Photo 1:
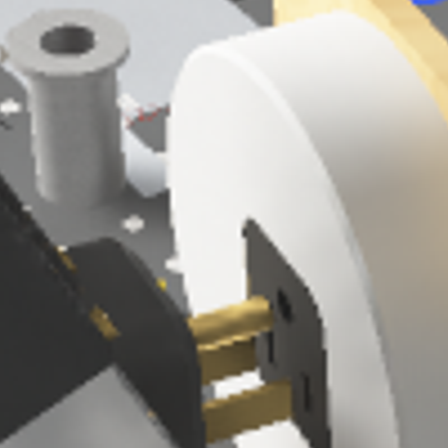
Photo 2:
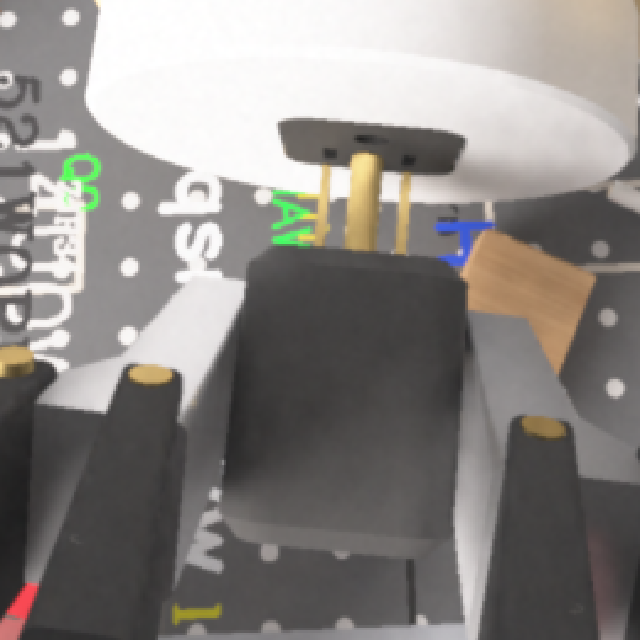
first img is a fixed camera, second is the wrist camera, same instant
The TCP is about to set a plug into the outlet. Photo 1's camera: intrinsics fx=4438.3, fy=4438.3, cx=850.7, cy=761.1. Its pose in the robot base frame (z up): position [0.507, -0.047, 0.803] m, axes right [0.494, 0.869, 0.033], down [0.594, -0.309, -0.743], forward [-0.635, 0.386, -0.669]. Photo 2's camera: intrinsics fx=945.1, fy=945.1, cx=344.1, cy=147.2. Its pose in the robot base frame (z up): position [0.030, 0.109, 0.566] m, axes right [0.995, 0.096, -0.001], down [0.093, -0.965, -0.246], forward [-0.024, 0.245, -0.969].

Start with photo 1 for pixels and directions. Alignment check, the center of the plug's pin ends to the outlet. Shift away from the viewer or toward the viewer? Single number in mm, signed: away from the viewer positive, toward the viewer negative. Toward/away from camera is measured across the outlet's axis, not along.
-0.2
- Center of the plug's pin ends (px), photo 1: x=271, y=344
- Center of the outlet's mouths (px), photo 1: x=287, y=340
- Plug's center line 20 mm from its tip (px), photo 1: x=140, y=383
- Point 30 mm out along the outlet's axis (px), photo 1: x=89, y=399
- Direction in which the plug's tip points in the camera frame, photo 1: [0.87, -0.31, 0.39]
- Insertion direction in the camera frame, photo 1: [0.87, -0.31, 0.39]
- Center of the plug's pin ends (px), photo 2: x=367, y=163
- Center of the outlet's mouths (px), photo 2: x=370, y=149
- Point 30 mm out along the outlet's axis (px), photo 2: x=352, y=345
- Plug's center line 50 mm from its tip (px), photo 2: x=336, y=504
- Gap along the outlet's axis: 2.3 mm
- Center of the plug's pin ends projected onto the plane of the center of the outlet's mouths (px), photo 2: x=368, y=149
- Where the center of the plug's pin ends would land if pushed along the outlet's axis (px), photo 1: x=286, y=340
